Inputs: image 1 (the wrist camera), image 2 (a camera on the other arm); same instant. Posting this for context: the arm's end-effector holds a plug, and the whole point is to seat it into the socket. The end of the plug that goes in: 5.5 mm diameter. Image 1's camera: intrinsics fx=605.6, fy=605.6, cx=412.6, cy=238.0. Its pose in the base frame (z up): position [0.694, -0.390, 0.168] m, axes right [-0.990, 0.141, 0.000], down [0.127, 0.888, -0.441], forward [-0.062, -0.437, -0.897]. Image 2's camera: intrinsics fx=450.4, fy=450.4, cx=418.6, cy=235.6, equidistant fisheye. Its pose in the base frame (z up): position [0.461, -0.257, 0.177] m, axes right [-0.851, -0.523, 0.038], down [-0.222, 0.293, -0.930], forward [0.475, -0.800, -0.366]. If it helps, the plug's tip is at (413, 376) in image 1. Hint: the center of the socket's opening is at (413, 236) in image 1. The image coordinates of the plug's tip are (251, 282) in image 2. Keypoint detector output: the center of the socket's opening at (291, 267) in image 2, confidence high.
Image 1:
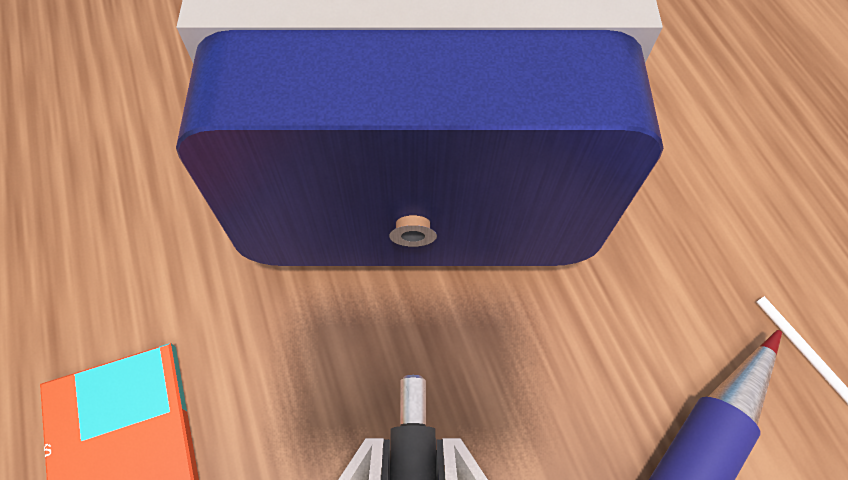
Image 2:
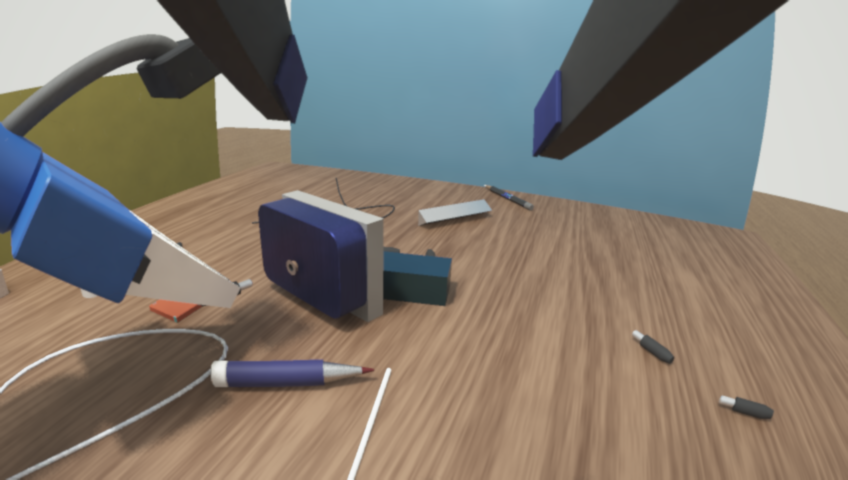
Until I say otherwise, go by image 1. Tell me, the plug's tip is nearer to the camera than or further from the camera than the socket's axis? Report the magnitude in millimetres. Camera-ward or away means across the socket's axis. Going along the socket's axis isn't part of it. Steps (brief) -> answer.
Image 1: tip at (413, 376), socket at (413, 236)
Image 2: tip at (251, 282), socket at (291, 267)
Let g be the gap along the axis, d the offset away from image 1's camera, and s the offset to the right in image 1
s ≈ 0.0 mm
In image 1 it looks 30.6 mm out along the axis: 0.9 g + 0.44 d = 30.6
In image 2 it looks 0.0 mm across the axis (down is positive): 0.87 d + 0.49 s = 0.0
Solving: g = 34.0 mm, d = 0.0 mm
Final answer: 0.0 mm
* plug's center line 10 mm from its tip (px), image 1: (413, 424)
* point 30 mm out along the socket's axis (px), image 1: (413, 357)
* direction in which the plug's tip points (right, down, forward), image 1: [0.00, -0.90, 0.44]
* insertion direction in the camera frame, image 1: [0.00, -0.90, 0.44]
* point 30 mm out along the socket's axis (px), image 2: (256, 280)
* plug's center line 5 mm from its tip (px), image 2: (245, 284)
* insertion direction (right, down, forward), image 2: [0.64, -0.26, 0.73]
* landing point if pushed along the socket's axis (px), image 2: (291, 267)
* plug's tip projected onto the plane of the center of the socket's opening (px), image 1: (413, 236)
